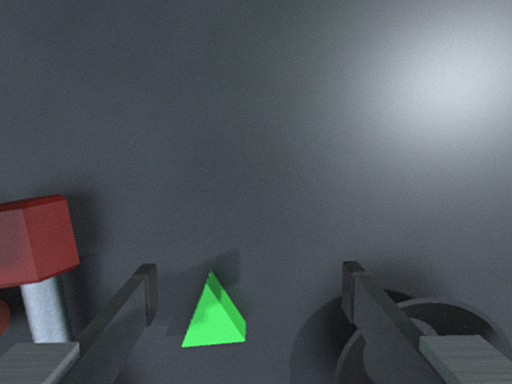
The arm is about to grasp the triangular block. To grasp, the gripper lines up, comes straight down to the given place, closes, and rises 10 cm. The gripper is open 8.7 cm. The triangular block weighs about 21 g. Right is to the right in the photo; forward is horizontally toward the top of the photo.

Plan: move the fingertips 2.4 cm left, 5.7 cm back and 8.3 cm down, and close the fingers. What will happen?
It's held firmly, and lifts cleanly.
